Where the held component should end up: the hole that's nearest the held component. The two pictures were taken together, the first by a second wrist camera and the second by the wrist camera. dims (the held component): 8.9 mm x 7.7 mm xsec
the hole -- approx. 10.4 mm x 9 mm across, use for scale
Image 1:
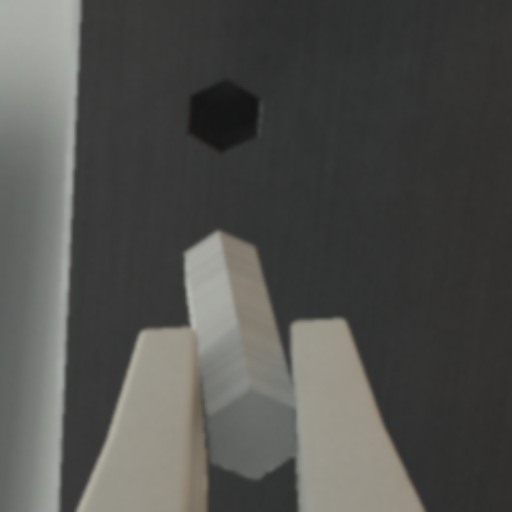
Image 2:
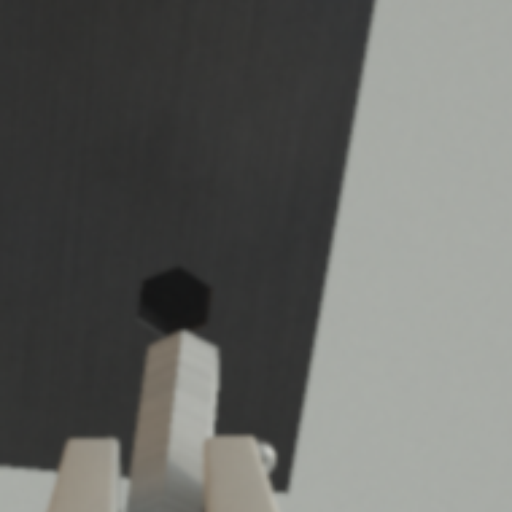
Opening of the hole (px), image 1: (224, 117)
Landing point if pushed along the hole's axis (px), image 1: (221, 158)
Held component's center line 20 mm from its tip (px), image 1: (236, 347)
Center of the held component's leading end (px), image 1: (220, 267)
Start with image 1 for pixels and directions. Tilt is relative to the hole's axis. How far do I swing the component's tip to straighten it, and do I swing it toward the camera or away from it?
8°, toward the camera
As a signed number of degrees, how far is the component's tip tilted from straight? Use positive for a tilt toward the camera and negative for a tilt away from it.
-8°
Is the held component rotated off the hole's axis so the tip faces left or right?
Left
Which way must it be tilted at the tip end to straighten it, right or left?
right
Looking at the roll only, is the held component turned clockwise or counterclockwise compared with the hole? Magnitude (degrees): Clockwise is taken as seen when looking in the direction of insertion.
7° counterclockwise
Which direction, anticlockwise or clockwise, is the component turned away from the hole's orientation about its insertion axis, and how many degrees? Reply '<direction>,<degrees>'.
anticlockwise,7
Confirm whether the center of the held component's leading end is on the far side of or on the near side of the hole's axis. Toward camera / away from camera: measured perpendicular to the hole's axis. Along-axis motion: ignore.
Far side
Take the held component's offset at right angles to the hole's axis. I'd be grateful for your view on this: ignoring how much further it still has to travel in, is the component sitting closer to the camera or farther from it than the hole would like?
farther
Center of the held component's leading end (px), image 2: (183, 361)
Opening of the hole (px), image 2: (174, 303)
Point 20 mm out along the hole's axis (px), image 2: (176, 375)
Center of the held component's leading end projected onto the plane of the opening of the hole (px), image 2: (179, 262)
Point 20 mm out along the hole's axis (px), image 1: (224, 188)
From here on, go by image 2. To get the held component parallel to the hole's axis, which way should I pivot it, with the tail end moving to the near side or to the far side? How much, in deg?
8° to the near side
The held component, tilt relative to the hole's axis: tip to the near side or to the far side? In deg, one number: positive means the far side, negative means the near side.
-8
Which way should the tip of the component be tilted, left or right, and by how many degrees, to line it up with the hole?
Left, 5 degrees
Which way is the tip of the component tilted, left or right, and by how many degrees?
Right, 5 degrees
